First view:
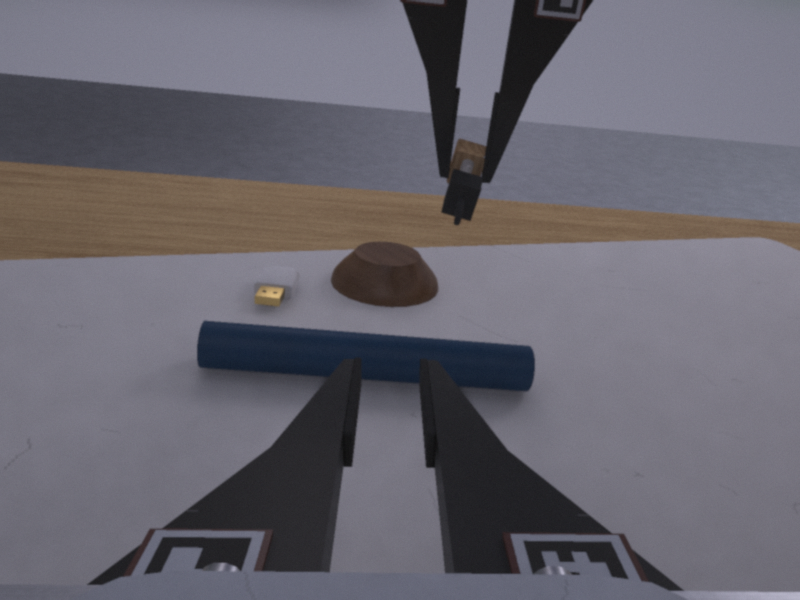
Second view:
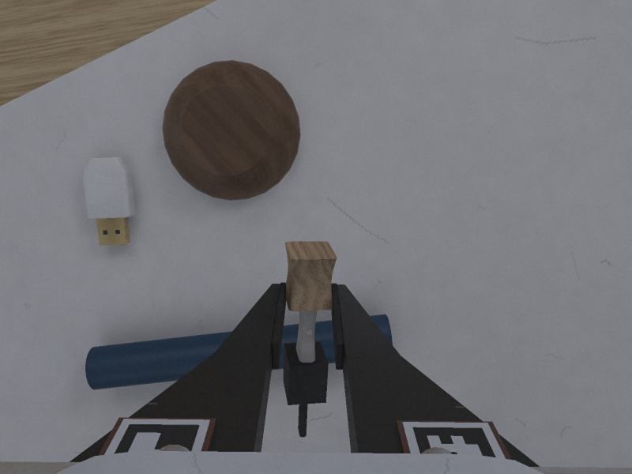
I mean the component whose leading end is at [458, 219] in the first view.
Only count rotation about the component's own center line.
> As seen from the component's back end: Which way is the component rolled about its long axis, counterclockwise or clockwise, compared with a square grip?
Counterclockwise
